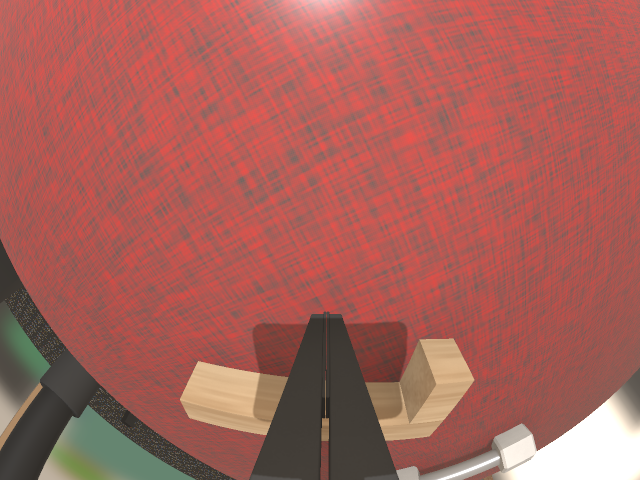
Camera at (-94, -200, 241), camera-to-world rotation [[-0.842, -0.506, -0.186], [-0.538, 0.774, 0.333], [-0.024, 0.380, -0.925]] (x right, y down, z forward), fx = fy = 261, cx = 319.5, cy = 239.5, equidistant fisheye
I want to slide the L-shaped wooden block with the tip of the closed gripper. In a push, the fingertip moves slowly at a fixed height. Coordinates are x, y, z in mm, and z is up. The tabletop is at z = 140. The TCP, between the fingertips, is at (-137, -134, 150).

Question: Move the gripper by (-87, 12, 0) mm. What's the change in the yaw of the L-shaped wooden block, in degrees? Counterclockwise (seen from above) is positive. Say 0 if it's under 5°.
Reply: -18
